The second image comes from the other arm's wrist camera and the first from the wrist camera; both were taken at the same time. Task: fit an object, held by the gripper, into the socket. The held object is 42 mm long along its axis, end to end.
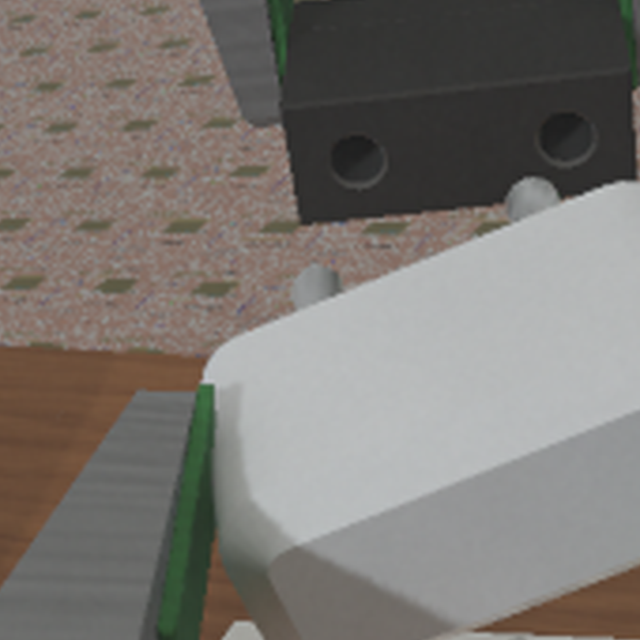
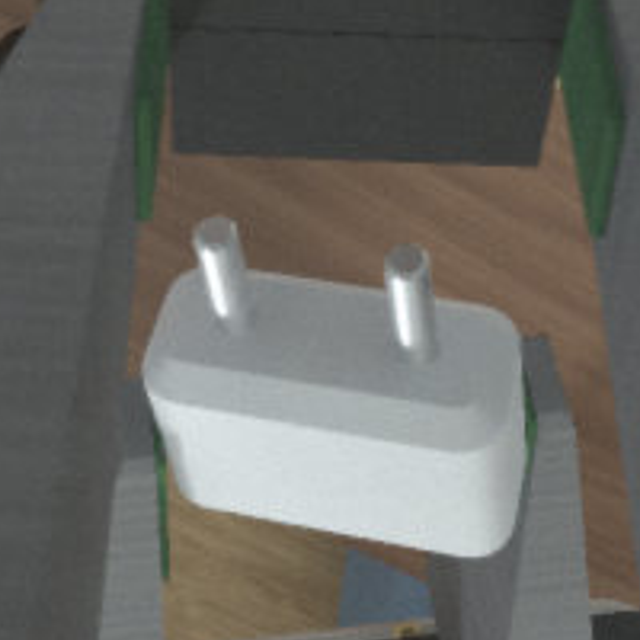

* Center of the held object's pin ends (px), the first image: [423, 243]
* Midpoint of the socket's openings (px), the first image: [461, 150]
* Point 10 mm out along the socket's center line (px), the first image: [462, 202]
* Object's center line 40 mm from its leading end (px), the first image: [513, 518]
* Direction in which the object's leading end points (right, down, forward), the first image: [-0.13, -0.52, 0.84]
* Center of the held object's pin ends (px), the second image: [308, 244]
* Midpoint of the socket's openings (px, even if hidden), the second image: [353, 107]
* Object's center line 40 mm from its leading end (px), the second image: [349, 465]
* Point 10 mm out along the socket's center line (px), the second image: [347, 177]
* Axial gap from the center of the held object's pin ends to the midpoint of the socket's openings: 18.7 mm
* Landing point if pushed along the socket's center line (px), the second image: [317, 118]
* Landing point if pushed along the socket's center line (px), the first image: [423, 141]
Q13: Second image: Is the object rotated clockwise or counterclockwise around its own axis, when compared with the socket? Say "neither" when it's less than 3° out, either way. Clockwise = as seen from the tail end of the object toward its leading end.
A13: Counterclockwise
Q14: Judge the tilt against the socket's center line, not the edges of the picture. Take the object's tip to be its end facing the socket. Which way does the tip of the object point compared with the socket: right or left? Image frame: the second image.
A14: Left
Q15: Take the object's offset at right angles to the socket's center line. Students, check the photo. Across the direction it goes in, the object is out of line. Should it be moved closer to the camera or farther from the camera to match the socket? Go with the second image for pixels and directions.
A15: Farther
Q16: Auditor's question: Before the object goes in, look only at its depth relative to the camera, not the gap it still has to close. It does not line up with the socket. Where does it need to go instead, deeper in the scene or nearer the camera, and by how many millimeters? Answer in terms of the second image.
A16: Deeper in the scene, 1.5 mm
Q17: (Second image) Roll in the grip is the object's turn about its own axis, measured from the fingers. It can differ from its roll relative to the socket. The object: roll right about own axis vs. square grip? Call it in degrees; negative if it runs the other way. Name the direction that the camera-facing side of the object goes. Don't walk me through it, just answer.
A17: -23
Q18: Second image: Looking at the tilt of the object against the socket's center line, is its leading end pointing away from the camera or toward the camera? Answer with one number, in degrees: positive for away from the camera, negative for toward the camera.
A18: 1
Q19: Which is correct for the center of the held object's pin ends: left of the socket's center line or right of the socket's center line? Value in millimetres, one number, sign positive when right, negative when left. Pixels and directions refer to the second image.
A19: -3.1
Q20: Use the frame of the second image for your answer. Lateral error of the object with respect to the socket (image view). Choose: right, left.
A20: Left
